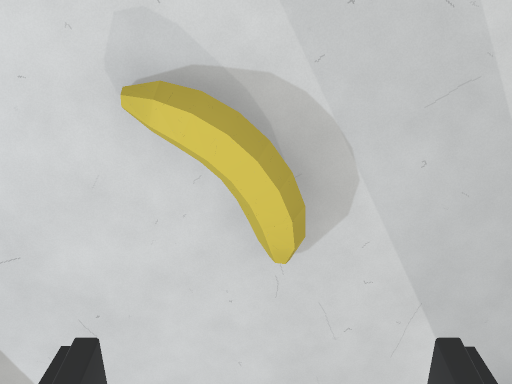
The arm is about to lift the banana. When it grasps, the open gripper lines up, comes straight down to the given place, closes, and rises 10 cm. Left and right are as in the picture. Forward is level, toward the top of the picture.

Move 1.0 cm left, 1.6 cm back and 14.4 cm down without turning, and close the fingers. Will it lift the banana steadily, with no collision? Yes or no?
Yes

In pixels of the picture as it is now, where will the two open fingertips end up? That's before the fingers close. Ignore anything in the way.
(170, 178) and (317, 177)

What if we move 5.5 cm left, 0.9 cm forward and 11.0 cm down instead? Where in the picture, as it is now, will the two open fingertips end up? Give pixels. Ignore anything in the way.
(45, 155) and (220, 154)

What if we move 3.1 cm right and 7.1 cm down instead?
(247, 218) and (455, 217)

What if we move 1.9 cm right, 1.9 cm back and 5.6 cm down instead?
(212, 287) and (426, 287)

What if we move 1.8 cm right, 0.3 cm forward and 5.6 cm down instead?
(208, 230) and (435, 230)
